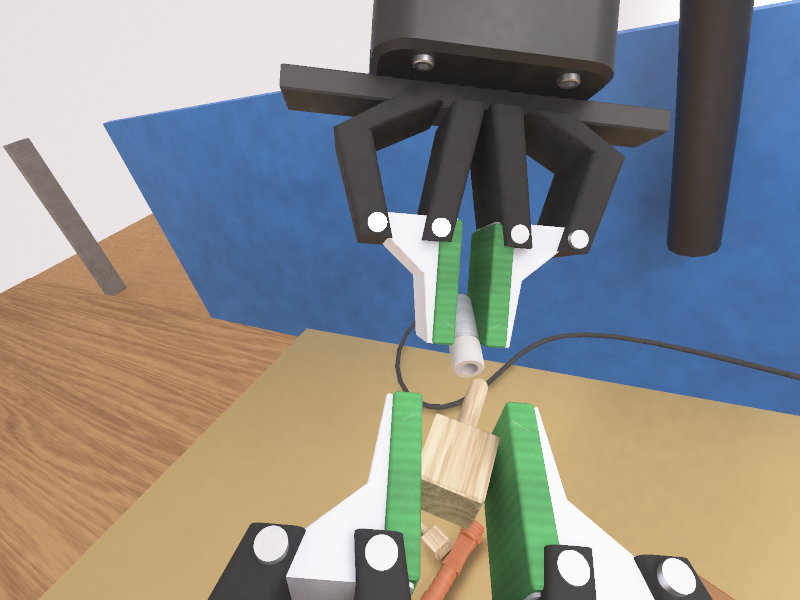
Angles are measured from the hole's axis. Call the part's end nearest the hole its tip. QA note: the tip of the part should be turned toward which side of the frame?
Left
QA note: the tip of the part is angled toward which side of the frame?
Right
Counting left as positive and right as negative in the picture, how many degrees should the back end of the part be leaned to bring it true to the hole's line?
-22°
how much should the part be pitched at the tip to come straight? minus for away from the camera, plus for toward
+9°
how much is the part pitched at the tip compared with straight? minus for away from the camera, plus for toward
-9°
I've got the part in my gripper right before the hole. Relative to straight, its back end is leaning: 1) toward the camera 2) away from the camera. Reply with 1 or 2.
1
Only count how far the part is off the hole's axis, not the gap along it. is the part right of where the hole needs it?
yes
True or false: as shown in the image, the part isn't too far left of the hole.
True
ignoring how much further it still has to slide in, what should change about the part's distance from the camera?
make it farther
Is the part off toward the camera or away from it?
toward
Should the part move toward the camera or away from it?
away
